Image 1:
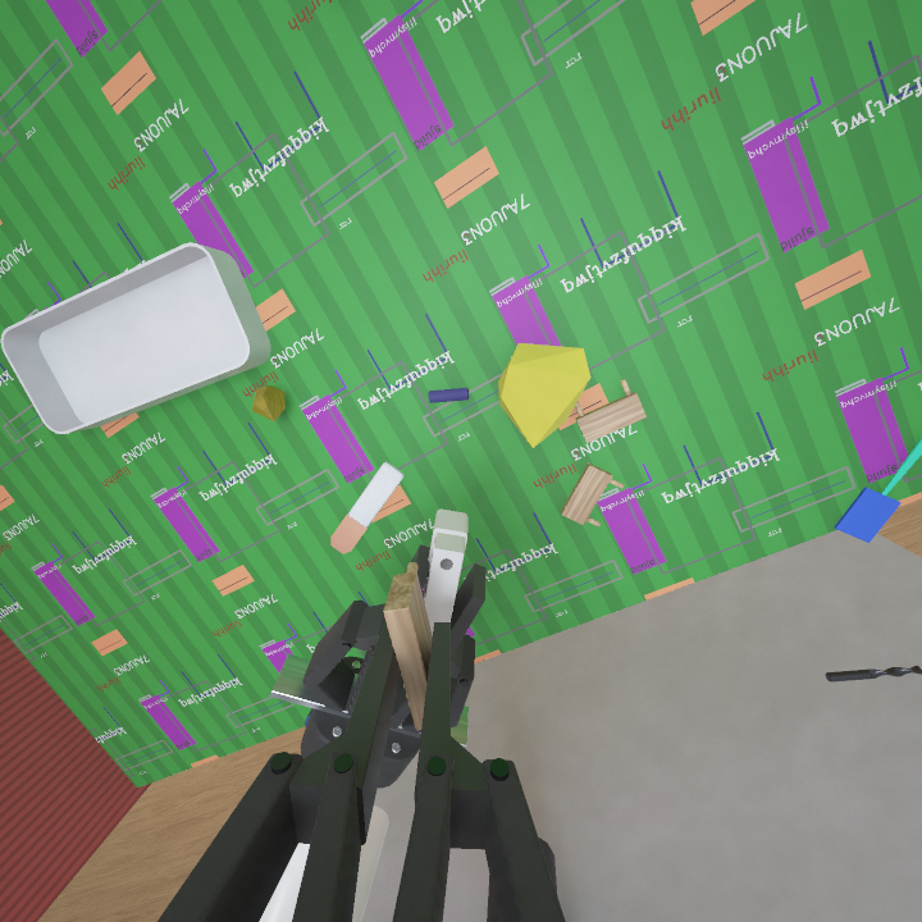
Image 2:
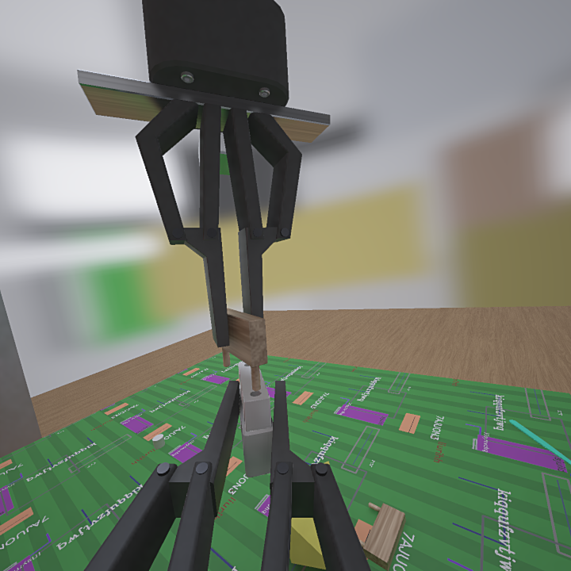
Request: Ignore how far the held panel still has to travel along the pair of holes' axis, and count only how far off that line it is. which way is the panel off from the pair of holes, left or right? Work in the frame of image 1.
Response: left
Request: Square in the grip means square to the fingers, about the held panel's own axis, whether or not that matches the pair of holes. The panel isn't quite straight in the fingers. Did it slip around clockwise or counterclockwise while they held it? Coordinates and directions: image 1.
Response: It slipped around counterclockwise, 11 degrees.
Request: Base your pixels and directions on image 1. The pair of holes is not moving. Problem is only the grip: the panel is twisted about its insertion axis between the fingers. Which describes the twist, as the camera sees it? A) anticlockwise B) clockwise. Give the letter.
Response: A
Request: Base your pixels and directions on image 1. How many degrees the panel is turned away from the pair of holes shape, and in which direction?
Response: 20° counterclockwise
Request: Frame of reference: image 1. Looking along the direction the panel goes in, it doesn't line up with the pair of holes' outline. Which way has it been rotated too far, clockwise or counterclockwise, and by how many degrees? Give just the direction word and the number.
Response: counterclockwise 20
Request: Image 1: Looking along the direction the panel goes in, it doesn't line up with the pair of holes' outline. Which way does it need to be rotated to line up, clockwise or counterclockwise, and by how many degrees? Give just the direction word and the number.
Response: clockwise 20
